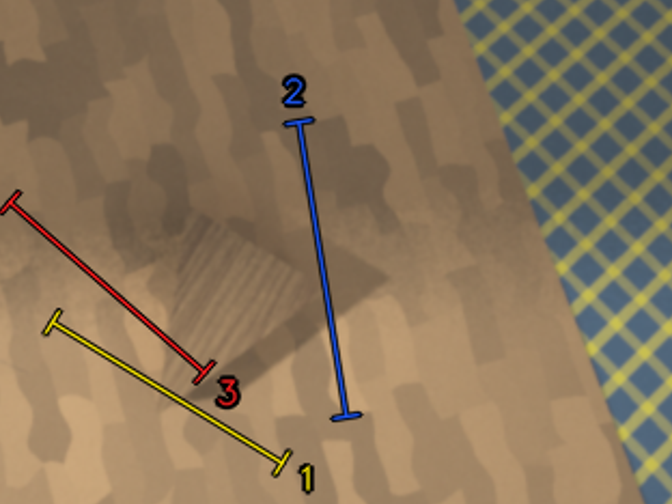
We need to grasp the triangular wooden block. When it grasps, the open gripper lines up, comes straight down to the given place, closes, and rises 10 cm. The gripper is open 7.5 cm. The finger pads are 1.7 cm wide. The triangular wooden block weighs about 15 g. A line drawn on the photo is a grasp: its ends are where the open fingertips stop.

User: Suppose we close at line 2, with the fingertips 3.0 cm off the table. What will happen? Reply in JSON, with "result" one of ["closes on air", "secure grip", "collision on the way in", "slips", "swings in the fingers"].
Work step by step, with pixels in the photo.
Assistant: Open fingertips: (298, 122) and (346, 416)
Way in: clear.
Between the pads: nothing. They close 0.6 cm short of it.
Answer: {"result": "closes on air"}
